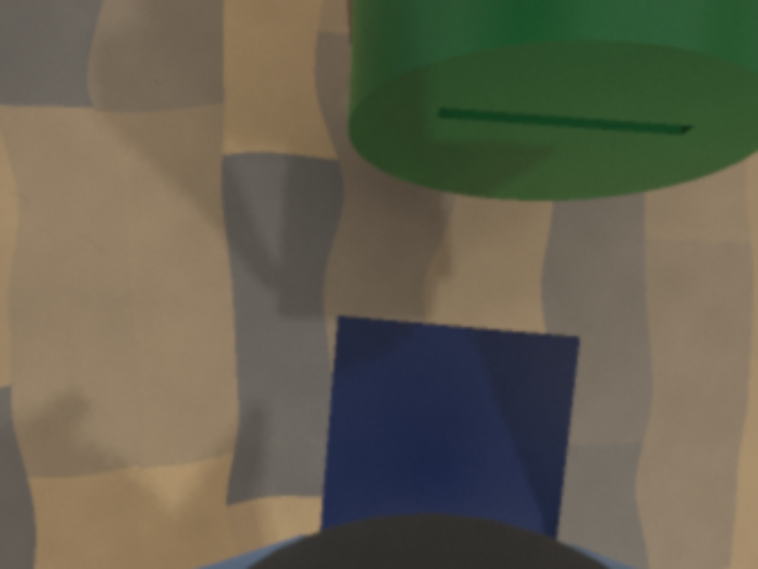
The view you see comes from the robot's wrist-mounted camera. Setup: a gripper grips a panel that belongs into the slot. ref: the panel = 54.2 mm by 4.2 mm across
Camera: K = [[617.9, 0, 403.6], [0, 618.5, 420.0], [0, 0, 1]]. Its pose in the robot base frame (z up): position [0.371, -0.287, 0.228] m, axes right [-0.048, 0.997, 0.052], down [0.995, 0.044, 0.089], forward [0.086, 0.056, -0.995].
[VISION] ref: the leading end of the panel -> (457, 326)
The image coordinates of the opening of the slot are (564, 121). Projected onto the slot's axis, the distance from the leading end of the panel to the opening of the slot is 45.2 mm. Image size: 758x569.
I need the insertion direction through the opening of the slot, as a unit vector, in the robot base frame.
[-1.00, 0.00, 0.00]

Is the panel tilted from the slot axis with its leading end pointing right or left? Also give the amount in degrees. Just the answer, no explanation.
Right, 2 degrees

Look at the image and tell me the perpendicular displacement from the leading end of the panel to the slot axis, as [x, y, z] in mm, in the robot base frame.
[0.0, 20.7, 2.1]

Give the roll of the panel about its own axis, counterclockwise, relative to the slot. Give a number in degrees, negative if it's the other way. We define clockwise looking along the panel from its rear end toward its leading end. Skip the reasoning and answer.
+6

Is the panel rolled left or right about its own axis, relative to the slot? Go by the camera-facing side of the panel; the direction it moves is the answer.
Left

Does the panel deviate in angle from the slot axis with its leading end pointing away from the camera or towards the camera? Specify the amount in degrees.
Away, 1 degree
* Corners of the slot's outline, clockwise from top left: (439, 107), (694, 126), (681, 135), (436, 117)
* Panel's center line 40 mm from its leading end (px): (440, 500)
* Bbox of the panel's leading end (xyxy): [337, 315, 580, 337]
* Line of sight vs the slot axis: 69 degrees
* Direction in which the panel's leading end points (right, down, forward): [0.09, -0.99, -0.08]
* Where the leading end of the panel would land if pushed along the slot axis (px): (469, 118)
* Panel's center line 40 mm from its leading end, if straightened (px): (447, 500)
